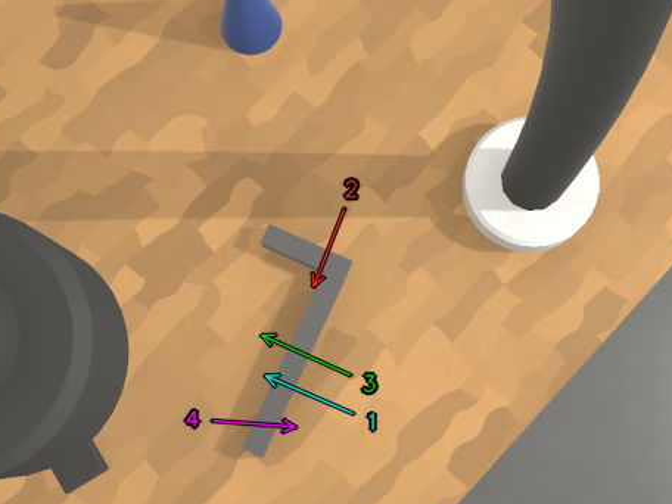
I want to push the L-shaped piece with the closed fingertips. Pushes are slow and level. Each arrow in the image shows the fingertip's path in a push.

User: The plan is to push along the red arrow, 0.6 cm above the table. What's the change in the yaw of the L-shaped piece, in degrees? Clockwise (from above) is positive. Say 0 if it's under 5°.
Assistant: 0
